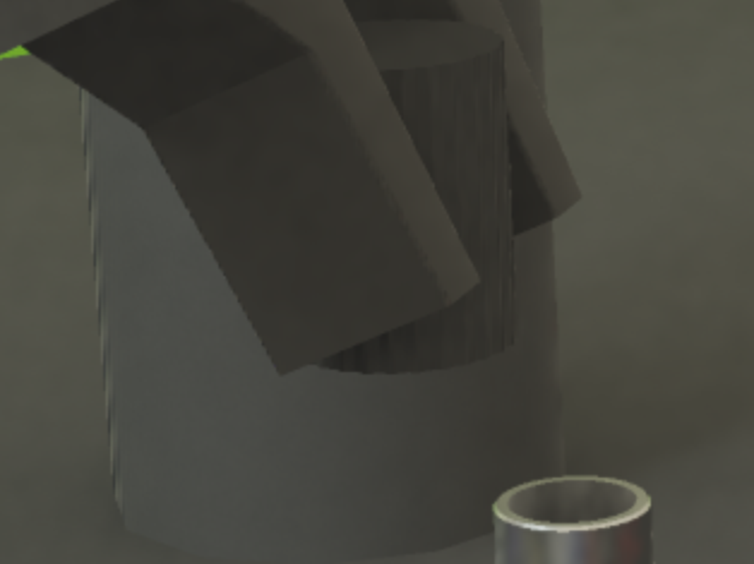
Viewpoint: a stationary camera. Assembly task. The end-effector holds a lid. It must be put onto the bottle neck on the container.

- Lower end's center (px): [403, 339]
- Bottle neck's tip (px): [572, 501]
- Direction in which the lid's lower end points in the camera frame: [0.04, 0.96, 0.27]
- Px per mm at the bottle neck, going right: 15.3
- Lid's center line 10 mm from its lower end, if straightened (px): [394, 192]
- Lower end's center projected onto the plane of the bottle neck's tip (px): [411, 485]
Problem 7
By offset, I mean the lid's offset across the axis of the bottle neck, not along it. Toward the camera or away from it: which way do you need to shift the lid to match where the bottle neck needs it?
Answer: Toward
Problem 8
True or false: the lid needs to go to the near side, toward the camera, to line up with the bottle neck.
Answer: True
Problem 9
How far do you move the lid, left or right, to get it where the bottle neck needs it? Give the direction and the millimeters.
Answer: 10.5 mm right
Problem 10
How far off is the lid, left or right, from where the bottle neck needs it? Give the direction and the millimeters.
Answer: 10.5 mm left
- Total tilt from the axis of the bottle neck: 0°
